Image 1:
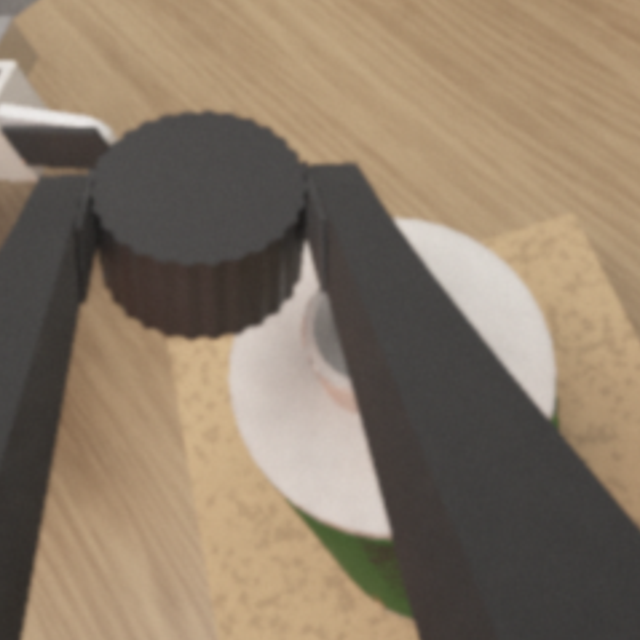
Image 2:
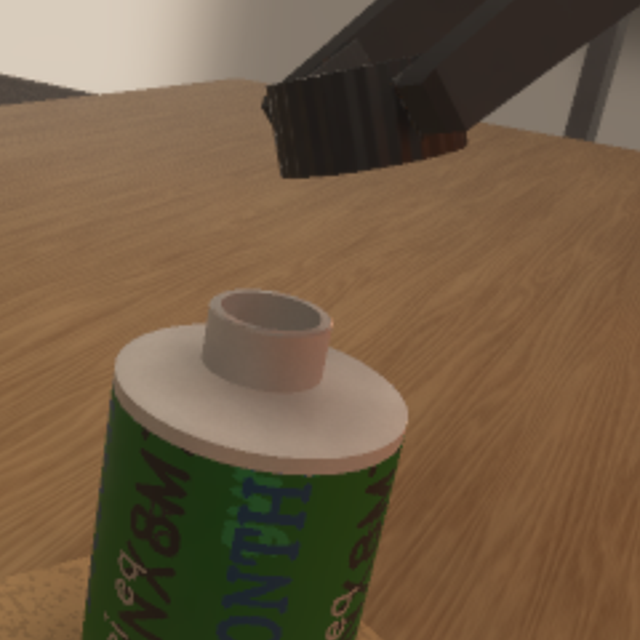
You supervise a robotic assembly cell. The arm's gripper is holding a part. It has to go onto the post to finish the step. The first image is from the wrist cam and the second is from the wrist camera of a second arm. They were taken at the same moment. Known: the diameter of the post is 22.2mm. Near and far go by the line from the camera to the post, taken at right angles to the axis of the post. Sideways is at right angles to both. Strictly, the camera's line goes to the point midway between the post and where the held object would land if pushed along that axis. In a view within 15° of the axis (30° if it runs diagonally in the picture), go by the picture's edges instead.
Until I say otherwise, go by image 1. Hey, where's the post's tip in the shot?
(370, 325)
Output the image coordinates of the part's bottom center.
(201, 256)
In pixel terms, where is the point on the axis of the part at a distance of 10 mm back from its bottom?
(199, 204)
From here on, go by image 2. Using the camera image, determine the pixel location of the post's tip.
(271, 310)
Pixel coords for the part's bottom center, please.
(371, 160)
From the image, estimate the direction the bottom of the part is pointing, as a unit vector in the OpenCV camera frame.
[0.20, 0.97, 0.15]
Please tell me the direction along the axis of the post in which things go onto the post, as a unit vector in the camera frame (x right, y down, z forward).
[-0.10, 0.94, 0.33]
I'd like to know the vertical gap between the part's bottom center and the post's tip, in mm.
32.3 mm
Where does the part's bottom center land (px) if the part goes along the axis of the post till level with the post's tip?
(332, 352)
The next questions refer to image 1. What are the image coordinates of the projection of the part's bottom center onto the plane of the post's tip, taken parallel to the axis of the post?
(260, 349)
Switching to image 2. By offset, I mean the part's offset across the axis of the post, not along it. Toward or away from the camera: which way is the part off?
Toward the camera
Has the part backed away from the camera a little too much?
No
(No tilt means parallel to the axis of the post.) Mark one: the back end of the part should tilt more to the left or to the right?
right
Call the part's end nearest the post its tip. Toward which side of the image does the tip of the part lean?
Right
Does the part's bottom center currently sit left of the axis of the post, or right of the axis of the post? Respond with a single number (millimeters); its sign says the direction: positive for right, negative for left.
11.4
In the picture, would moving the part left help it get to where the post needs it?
Yes
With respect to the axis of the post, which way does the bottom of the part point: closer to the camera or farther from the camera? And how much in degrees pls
closer, 5 degrees
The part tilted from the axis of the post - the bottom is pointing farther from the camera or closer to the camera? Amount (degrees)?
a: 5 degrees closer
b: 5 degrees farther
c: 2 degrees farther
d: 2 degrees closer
a
